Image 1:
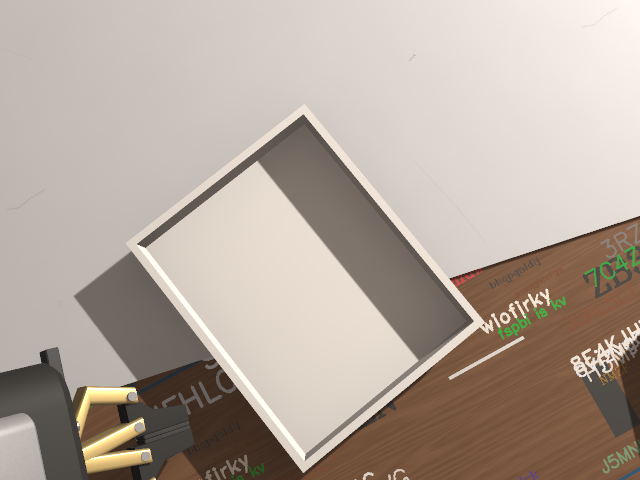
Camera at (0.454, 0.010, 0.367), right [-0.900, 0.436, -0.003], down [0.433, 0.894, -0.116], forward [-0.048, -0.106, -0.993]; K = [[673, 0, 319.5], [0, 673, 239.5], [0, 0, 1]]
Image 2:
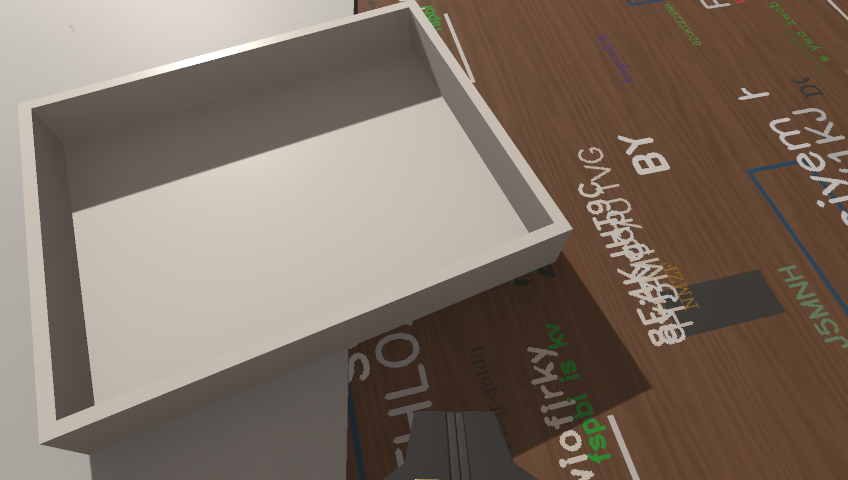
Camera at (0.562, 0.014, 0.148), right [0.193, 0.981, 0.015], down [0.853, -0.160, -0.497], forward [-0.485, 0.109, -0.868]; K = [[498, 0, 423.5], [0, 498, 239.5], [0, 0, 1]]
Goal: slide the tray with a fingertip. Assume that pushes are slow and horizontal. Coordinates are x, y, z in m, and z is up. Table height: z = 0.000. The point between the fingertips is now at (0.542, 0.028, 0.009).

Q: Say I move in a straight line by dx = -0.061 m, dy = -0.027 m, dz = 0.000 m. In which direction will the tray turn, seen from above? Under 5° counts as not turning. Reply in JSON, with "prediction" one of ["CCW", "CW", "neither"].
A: {"prediction": "neither"}
